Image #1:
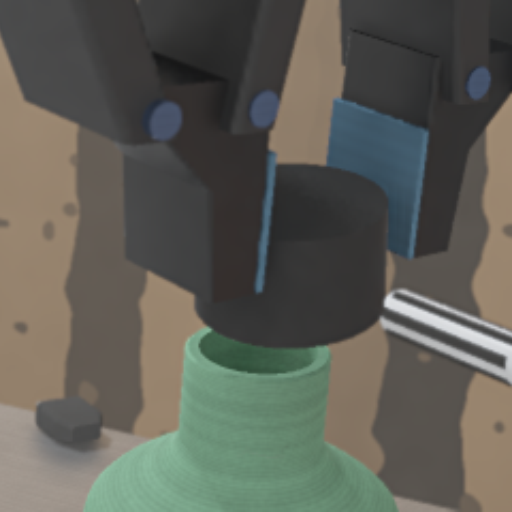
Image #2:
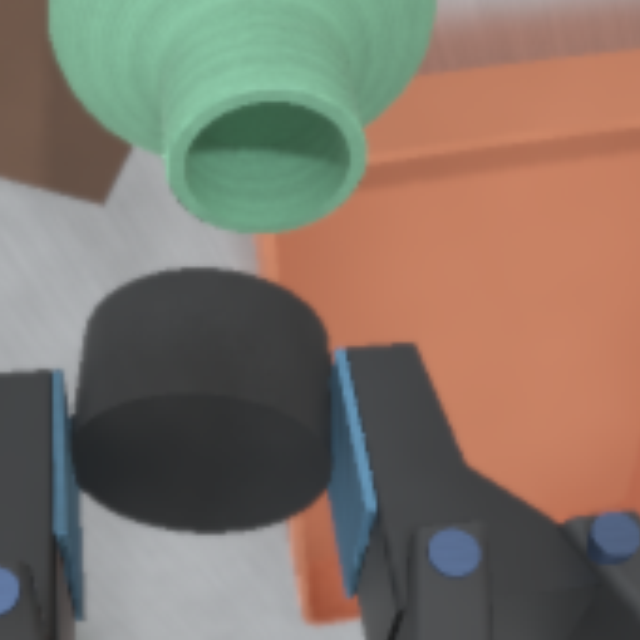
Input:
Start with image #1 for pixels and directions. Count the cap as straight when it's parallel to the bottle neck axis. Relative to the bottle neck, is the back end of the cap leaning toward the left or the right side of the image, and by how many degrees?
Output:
Toward the left side, 4 degrees
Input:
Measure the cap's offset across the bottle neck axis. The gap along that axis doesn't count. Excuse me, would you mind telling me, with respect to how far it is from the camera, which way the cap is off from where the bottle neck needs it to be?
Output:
Too near the camera
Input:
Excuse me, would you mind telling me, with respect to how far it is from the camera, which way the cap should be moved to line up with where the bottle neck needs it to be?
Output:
Farther from the camera
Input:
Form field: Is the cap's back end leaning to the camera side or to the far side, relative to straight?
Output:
The back end leans 5° to the camera side.
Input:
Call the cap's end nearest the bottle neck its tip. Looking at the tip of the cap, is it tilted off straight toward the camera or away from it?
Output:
Away
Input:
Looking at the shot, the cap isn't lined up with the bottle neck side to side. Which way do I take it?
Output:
Left
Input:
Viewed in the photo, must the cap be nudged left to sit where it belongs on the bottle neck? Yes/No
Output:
Yes
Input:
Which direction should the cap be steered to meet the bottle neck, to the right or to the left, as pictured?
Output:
It should be steered to the left.
